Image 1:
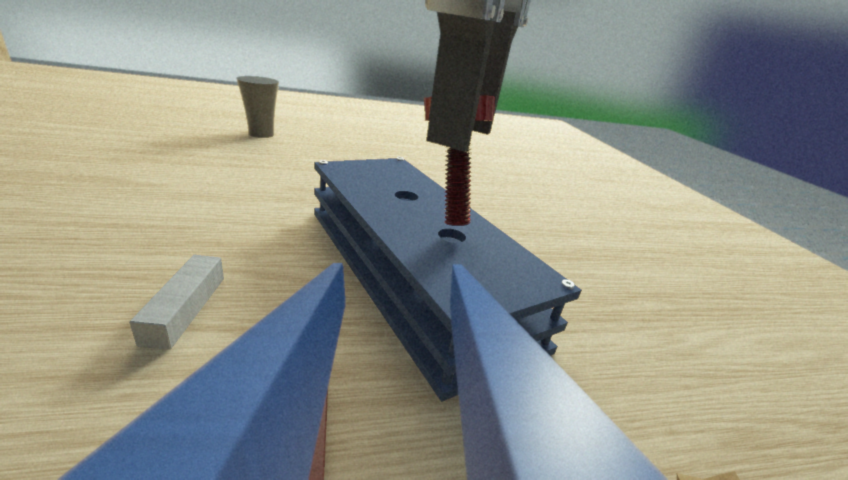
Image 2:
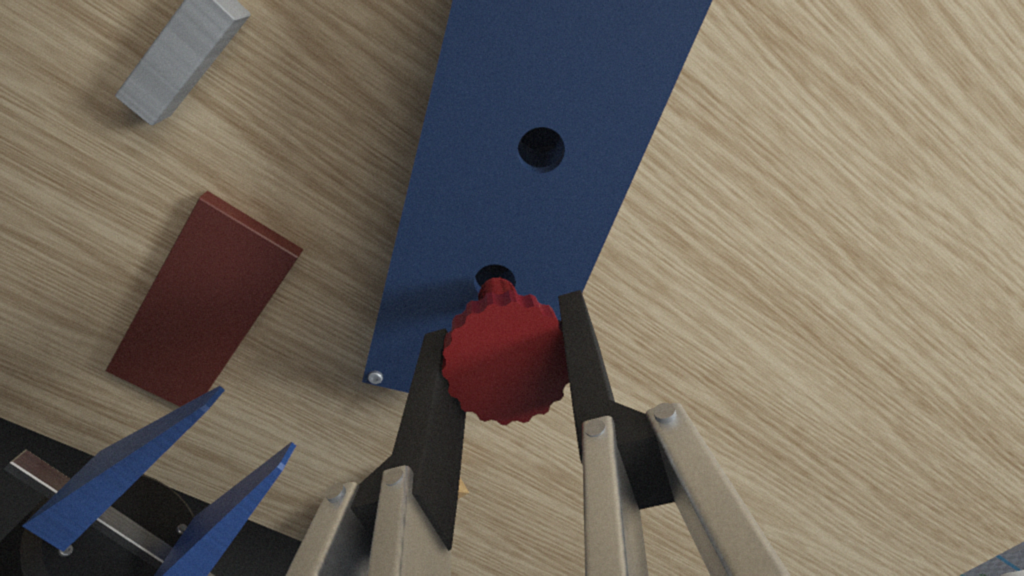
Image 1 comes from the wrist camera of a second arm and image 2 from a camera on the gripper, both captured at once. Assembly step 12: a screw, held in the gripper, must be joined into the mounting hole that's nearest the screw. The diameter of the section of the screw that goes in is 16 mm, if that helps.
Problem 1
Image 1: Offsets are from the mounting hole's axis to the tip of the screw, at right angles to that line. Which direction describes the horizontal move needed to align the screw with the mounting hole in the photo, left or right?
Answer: Left
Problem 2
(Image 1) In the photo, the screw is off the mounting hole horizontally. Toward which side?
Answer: The right side
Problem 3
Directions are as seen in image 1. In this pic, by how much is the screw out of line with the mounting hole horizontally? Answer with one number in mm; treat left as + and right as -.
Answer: -2 mm
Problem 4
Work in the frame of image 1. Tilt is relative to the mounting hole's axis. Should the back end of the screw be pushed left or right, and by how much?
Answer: Right, 11°
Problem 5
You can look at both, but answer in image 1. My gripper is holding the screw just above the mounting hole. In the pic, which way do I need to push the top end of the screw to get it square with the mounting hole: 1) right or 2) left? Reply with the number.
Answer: 1
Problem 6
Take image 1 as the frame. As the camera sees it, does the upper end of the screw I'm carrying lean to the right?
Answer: No
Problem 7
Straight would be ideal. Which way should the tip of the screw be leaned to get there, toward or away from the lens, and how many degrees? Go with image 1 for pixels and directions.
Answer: Away from the lens, 12°
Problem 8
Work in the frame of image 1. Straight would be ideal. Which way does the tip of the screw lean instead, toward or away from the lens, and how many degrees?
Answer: Toward the lens, 12°
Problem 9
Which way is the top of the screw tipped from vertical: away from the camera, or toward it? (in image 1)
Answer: away
